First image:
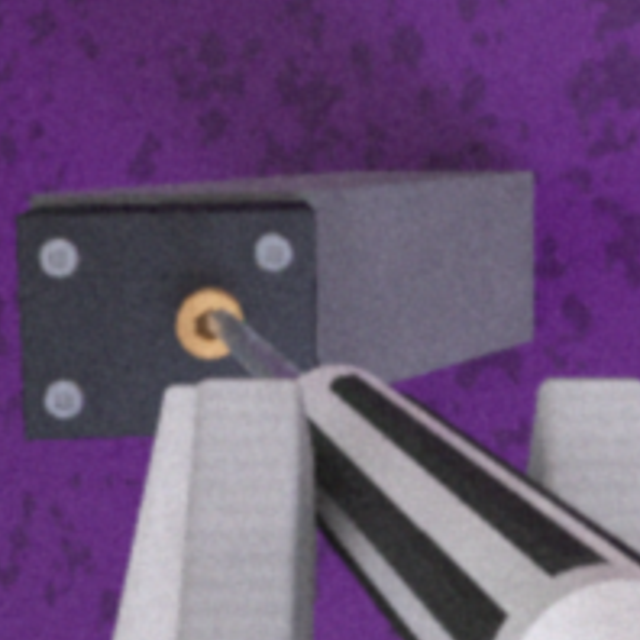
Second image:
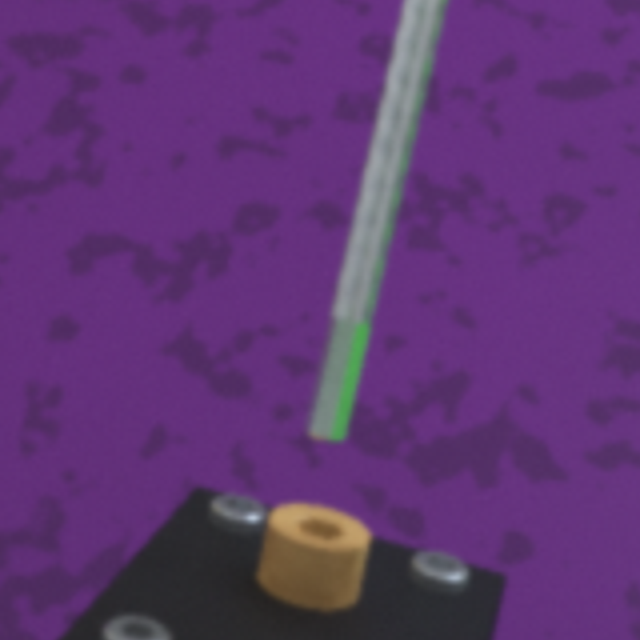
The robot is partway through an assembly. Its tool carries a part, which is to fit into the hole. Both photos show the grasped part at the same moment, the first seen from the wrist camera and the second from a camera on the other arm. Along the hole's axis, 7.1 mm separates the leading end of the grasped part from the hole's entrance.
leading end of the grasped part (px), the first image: [220, 321]
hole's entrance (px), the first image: [210, 325]
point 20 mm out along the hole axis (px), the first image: [206, 349]
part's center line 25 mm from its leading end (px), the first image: [253, 352]
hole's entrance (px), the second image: [319, 526]
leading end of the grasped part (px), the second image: [323, 436]
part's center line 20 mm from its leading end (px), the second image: [378, 201]
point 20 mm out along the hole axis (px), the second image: [367, 295]
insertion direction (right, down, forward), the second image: [-0.19, 0.97, 0.15]
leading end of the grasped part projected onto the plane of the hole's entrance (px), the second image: [307, 515]
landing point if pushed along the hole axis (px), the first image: [221, 313]
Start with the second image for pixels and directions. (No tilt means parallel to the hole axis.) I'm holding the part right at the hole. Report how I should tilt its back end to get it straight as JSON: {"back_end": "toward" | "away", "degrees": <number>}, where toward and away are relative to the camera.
{"back_end": "toward", "degrees": 8}
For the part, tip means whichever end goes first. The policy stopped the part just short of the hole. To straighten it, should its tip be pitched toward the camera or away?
Its tip should be pitched away from the camera.
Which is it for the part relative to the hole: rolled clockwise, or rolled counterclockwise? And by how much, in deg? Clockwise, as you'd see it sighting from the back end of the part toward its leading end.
Unclear from this view: probably between 24° clockwise and 4° counterclockwise. A closer look or another angle would help.
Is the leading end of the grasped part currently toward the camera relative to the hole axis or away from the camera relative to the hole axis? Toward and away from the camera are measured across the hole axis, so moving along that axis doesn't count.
away
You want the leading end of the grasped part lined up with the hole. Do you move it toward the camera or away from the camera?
toward
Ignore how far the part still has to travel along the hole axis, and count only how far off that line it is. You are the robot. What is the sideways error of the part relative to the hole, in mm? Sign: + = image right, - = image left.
-1 mm
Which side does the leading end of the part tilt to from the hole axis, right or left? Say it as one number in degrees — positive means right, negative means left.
-2
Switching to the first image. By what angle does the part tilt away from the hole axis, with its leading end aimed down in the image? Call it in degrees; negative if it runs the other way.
0
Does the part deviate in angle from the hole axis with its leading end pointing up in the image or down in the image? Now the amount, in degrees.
0°
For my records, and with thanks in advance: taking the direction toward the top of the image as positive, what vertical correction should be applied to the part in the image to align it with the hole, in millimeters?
-1 mm
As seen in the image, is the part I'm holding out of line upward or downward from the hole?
upward
